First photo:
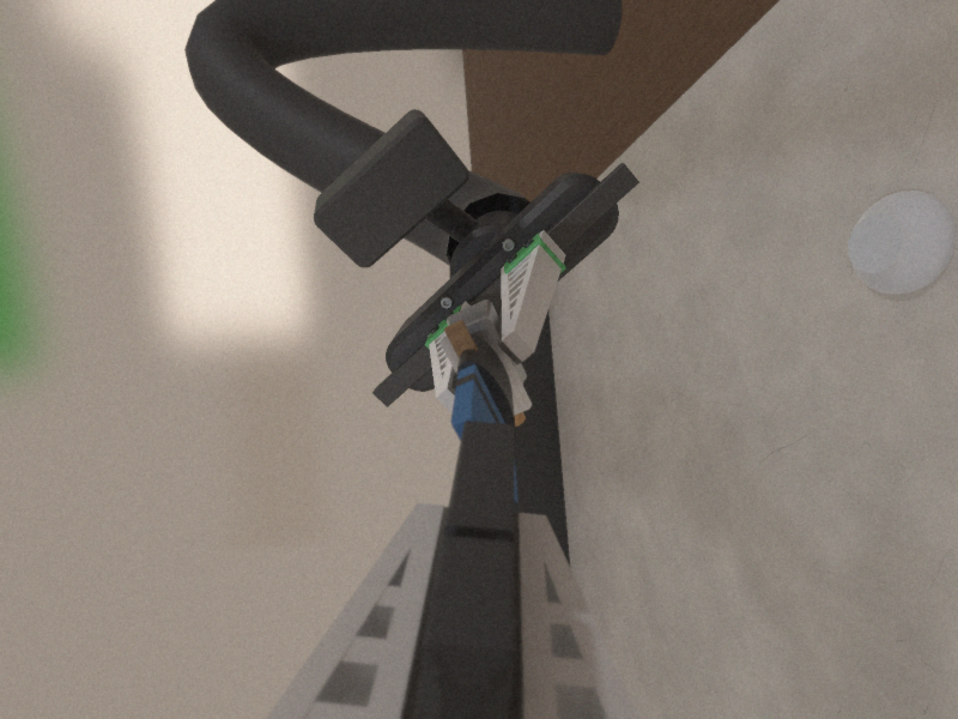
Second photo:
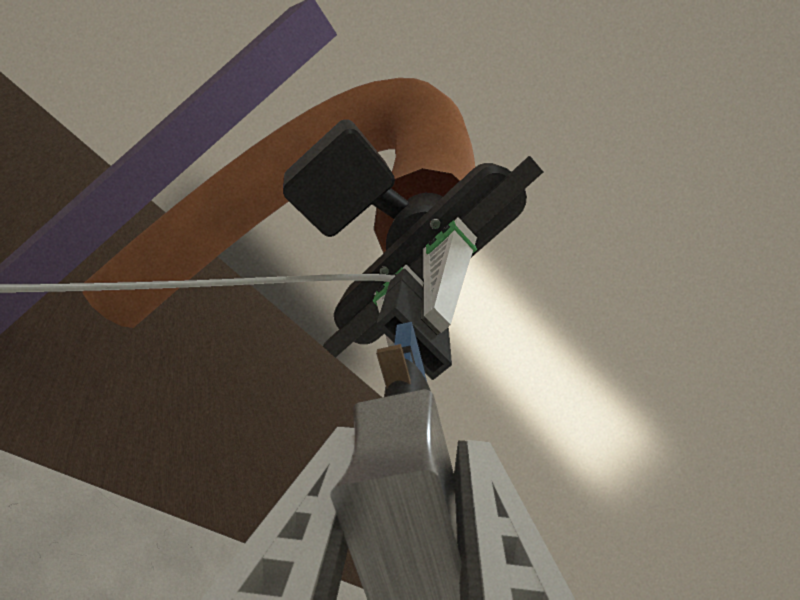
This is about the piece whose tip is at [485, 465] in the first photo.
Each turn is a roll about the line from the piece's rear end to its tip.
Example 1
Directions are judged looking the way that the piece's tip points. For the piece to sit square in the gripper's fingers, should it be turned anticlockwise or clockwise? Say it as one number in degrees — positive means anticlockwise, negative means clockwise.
-18
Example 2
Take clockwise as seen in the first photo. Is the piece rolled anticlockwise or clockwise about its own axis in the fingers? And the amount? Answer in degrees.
Clockwise, 18°
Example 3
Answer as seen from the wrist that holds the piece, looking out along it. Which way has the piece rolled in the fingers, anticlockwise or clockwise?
Anticlockwise
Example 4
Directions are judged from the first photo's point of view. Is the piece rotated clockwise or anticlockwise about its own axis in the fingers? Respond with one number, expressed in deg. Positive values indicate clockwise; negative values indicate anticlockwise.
18
